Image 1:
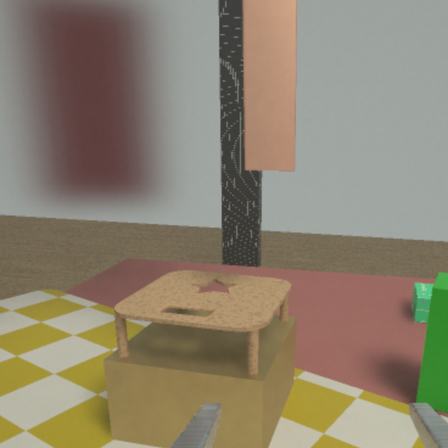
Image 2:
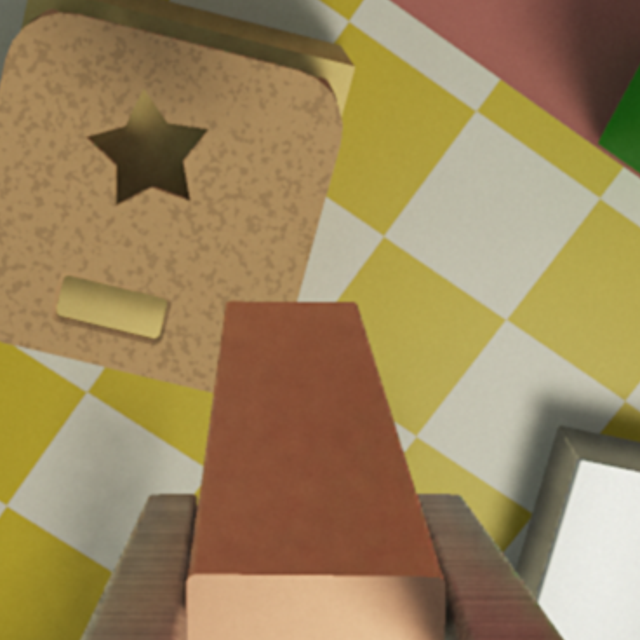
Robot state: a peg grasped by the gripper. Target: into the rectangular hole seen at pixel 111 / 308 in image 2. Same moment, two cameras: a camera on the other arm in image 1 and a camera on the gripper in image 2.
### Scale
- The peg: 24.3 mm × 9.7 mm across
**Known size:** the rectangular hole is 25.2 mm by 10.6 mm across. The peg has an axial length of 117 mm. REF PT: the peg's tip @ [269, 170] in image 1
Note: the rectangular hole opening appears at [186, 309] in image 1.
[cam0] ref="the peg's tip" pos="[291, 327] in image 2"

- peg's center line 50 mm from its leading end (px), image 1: [269, 58]
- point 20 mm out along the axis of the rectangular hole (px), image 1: [185, 270]
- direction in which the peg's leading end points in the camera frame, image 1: [-0.01, 0.97, 0.24]
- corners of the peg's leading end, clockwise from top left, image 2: [225, 301], [358, 301], [357, 353], [225, 352]
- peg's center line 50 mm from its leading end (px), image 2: [298, 409]
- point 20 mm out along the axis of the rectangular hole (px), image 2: [102, 337]
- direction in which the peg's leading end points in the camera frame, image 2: [0.02, -0.13, 0.99]
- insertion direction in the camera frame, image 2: [0.00, -0.22, 0.98]
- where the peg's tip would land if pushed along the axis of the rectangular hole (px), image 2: [280, 234]
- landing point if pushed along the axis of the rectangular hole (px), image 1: [267, 298]
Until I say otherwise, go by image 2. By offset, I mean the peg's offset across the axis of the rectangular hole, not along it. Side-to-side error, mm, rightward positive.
37.5 mm
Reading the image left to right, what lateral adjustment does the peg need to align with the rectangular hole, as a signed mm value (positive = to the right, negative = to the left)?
-37.5 mm
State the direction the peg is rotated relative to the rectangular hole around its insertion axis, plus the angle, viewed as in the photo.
counterclockwise, 14°
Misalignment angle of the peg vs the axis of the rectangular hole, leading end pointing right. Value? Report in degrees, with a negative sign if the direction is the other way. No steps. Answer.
2
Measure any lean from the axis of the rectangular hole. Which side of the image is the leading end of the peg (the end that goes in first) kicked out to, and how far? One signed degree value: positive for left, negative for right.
-2°
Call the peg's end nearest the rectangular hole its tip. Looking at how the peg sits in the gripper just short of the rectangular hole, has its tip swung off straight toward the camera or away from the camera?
Its tip has swung 5° away from the camera.
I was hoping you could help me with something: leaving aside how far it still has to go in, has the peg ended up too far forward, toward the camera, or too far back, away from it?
forward
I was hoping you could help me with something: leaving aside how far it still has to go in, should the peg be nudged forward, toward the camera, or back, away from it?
back
